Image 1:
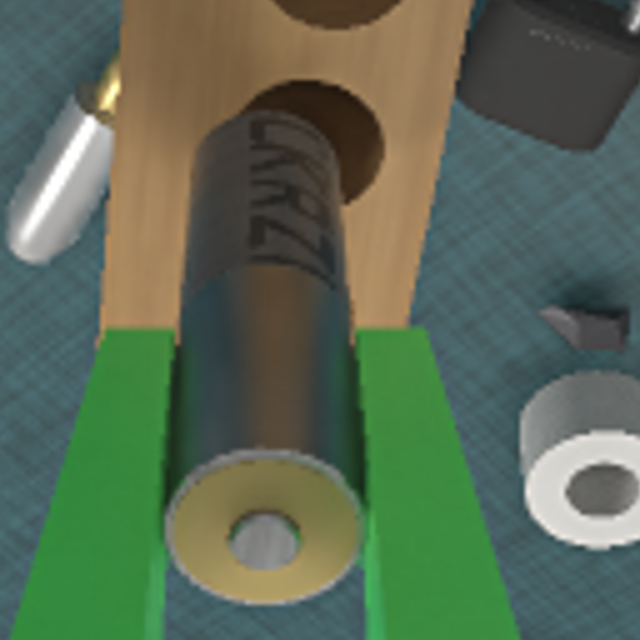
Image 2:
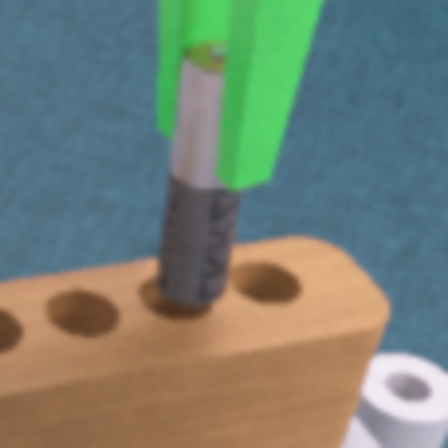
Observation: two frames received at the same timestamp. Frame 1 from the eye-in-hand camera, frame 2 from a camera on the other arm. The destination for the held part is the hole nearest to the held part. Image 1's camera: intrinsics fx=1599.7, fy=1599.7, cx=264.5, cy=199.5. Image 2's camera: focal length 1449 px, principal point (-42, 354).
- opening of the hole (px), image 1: (307, 148)
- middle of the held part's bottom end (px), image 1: (264, 175)
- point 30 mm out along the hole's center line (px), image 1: (292, 331)
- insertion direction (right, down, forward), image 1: [0.06, -0.53, 0.84]
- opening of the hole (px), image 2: (175, 297)
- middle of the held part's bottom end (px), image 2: (190, 286)
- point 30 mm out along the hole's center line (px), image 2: (203, 173)
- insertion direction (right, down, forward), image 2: [-0.08, 0.76, 0.64]
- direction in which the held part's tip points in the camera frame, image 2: [-0.02, 0.79, 0.61]
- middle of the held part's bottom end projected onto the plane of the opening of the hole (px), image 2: (185, 308)
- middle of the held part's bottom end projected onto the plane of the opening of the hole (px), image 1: (268, 145)
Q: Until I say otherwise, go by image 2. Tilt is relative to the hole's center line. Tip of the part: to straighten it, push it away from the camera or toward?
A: Away
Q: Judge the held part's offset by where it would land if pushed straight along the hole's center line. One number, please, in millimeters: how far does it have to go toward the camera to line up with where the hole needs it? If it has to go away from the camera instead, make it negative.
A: -3 mm
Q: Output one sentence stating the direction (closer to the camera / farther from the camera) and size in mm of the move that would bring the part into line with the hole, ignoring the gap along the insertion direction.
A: Move it 3 mm farther from the camera.
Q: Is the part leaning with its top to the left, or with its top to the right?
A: Top to the left
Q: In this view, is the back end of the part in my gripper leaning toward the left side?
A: Yes
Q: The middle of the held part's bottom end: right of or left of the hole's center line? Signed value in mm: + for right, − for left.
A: 2
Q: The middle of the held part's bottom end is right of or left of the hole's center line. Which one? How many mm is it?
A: 2 mm right
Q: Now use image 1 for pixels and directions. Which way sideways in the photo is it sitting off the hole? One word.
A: left
